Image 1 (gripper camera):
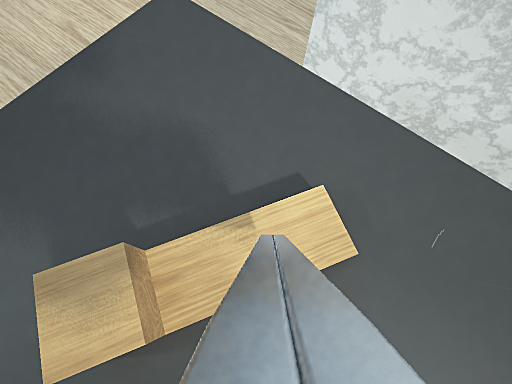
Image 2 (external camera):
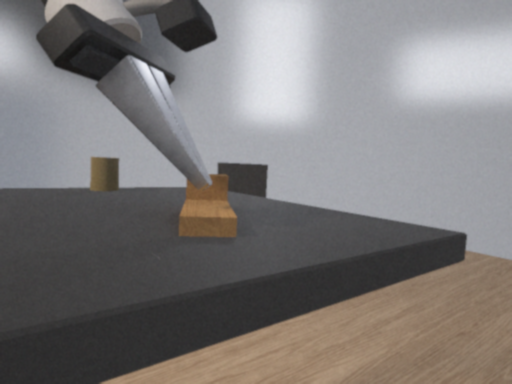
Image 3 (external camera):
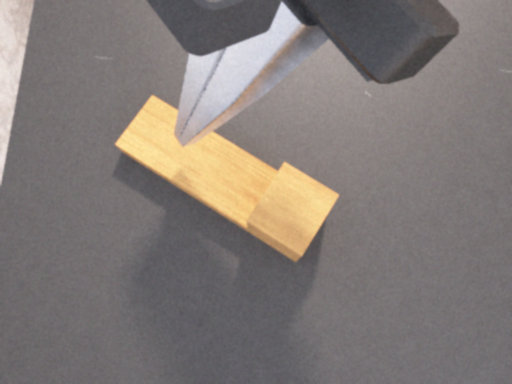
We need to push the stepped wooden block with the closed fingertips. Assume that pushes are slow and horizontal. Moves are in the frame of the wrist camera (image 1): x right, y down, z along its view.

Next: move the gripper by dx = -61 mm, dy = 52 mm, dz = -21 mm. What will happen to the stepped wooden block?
It slides along with almost no turn.

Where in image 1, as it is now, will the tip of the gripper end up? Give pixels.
(128, 377)
